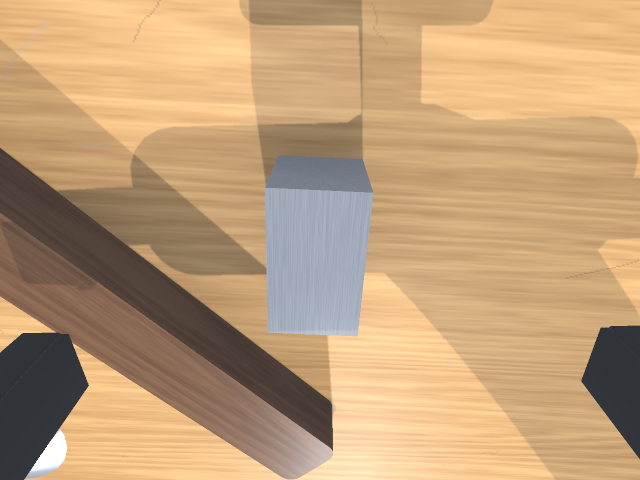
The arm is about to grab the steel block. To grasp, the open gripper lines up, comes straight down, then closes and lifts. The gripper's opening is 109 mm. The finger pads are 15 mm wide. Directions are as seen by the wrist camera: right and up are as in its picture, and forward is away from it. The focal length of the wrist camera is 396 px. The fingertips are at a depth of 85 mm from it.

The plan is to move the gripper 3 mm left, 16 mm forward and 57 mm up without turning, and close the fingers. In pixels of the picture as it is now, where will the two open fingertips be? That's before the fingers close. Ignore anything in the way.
(106, 121) and (532, 110)

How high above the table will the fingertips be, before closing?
24 mm

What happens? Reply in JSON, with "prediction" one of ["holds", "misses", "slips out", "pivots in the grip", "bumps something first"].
{"prediction": "misses"}

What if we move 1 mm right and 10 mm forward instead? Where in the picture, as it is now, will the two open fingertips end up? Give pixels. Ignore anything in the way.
(107, 347) and (563, 342)

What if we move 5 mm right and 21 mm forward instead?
(147, 335) and (554, 331)

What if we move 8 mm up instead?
(80, 325) and (589, 318)

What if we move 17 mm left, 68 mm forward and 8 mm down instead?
(142, 328) and (423, 324)

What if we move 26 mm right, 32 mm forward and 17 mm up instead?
(232, 270) and (604, 264)
